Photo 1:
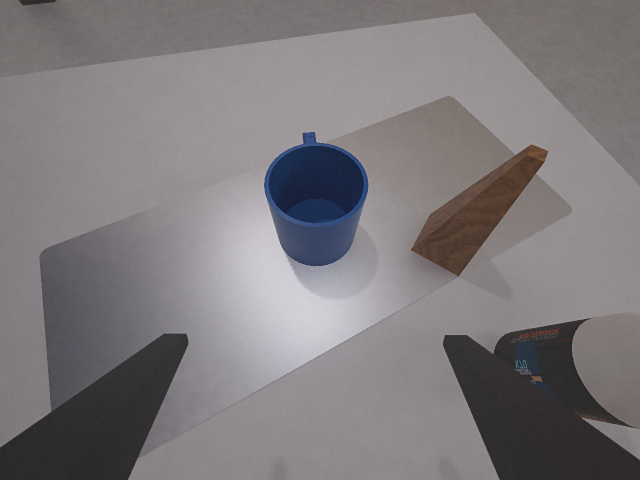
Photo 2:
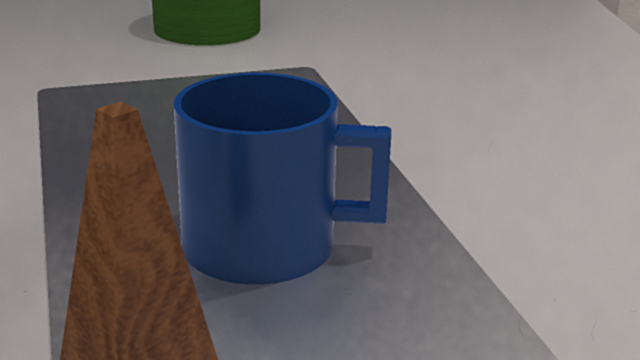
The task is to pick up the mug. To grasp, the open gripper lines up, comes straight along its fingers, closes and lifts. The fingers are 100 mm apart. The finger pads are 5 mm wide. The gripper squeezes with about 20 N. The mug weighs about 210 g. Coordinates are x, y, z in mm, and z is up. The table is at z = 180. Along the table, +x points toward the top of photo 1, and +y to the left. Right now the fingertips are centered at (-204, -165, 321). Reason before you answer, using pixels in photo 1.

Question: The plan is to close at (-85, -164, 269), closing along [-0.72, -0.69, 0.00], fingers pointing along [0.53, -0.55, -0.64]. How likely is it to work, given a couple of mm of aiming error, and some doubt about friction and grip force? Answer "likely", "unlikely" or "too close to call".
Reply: Open fingertips: (273, 142) and (364, 219)
Their height above the table: 89 mm
Way in: clear.
Between the pads: nothing. They close 6 mm to the side of it.
Answer: unlikely
